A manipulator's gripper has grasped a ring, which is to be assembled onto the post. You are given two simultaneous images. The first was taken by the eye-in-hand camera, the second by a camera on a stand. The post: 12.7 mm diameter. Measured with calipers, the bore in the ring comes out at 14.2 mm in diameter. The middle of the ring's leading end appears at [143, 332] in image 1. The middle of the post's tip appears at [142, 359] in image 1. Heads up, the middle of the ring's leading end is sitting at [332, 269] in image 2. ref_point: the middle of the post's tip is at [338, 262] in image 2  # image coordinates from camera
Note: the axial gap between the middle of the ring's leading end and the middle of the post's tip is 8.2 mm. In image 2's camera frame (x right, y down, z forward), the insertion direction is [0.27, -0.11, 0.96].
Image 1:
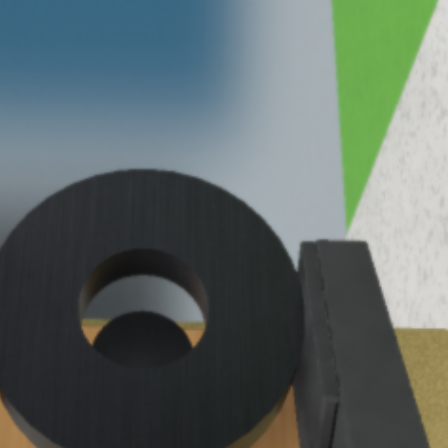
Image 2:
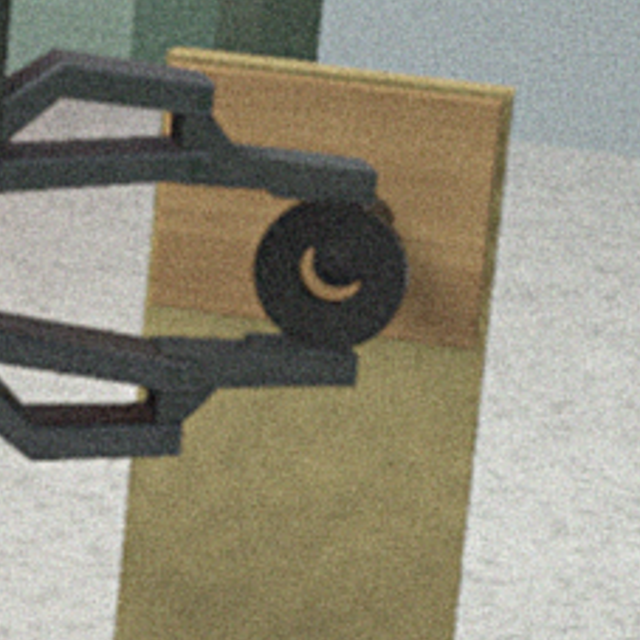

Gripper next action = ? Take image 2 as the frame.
It's lined up and straight, so push it straight on.
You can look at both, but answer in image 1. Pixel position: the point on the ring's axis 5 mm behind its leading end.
[143, 313]
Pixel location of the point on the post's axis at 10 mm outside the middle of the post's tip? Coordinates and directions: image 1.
[142, 325]
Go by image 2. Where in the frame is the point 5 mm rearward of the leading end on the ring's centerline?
[329, 273]
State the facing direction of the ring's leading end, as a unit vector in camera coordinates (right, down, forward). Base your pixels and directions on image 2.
[0.27, -0.11, 0.96]
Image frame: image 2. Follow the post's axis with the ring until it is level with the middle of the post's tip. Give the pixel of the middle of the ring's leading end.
[337, 262]
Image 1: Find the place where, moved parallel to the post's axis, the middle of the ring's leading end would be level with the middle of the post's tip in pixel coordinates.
[142, 360]
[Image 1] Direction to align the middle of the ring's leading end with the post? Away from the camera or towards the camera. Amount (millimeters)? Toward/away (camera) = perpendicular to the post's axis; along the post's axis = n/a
0 mm
